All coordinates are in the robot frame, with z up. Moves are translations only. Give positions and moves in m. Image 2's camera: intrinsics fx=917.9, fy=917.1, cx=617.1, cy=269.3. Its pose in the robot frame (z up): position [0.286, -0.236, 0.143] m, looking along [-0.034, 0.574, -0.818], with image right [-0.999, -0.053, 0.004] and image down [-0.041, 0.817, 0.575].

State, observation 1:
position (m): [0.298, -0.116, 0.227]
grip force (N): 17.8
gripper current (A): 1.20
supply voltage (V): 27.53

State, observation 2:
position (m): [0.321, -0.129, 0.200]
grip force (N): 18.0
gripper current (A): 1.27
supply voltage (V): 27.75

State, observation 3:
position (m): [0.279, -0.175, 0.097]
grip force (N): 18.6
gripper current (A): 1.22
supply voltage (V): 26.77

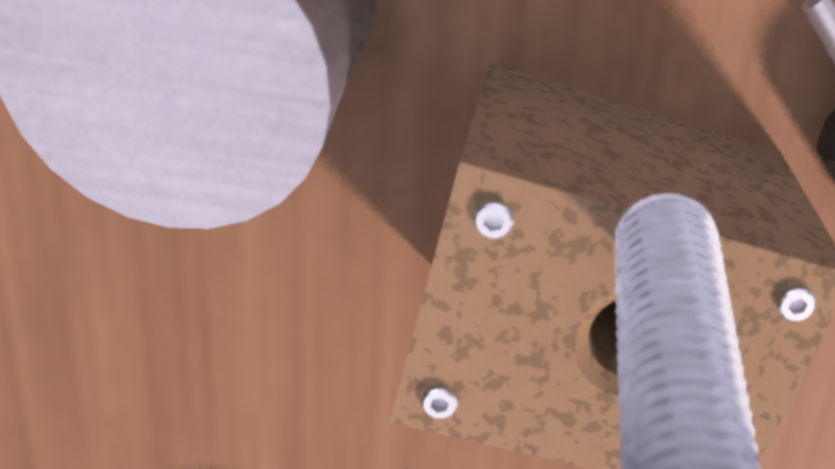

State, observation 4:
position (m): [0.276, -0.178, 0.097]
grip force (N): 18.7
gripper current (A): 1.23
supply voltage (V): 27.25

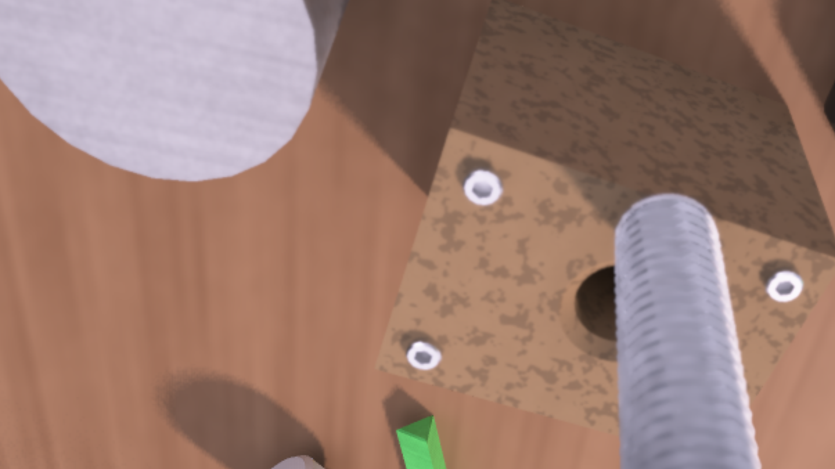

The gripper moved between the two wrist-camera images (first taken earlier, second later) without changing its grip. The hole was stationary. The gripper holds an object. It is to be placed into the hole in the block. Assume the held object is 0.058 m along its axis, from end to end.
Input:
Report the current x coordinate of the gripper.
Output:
0.276 m
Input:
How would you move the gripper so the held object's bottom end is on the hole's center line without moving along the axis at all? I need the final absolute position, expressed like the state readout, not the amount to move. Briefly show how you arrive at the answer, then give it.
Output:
Now at [0.276, -0.178, 0.097]
Move by [0.004, 0.014, 0.000]
x: 0.276 + 0.004 = 0.280
y: -0.178 + 0.014 = -0.164
z: 0.097 + 0.000 = 0.097
=> [0.280, -0.164, 0.097]
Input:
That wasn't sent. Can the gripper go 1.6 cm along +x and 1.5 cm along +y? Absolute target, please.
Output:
[0.292, -0.163, 0.097]
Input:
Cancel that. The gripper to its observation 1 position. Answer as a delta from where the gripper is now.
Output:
[0.022, 0.062, 0.130]
